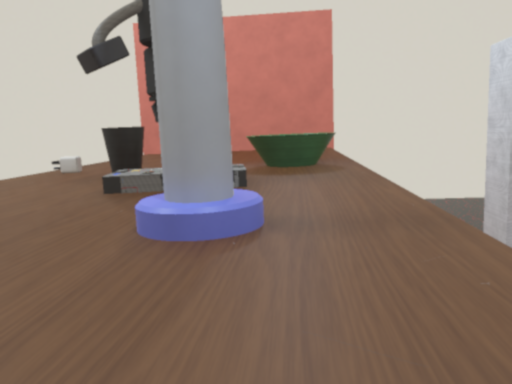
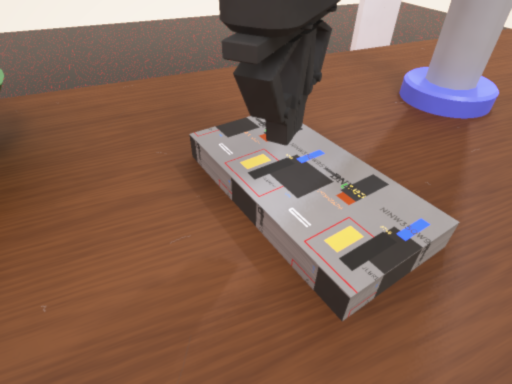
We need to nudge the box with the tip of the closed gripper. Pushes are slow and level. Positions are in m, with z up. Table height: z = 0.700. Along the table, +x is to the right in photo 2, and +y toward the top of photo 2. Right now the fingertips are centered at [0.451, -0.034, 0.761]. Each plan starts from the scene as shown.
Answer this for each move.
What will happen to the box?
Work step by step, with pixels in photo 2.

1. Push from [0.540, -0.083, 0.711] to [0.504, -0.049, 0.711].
Center of mass: [300, 183]
Path: [461, 273] to [371, 223]
Looking along the push, its line passes 0.002 m left of the center of mass.
That leaves almost no lever to turn it.
Answer: It slides along with almost no turn.

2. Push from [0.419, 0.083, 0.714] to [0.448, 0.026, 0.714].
Center of mass: [300, 183]
Path: [235, 113] to [270, 149]
The line of the push goes through the center of mass.
That leaves almost no lever to turn it.
Answer: It slides along with almost no turn.

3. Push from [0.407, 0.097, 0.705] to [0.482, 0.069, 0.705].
Center of mass: [300, 183]
Path: [224, 115] to [307, 131]
Looking along the push, its line passes 0.079 m left of the center of mass.
Pushing on the left turns it clockwise.
Answer: It slides, and turns clockwise by about 20° (seen from above).

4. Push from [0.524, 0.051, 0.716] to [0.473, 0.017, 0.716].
Center of mass: [300, 183]
Path: [363, 131] to [305, 153]
Looking along the push, its line passes 0.020 m right of the center of mass.
Pushing on the right turns it counterclockwise.
Answer: It slides, and turns counterclockwise by about 15° (seen from above).

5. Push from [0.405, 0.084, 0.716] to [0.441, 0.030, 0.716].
Center of mass: [300, 183]
Path: [220, 110] to [261, 142]
Looking along the push, its line passes 0.001 m left of the center of mass.
That leaves almost no lever to turn it.
Answer: It slides along with almost no turn.
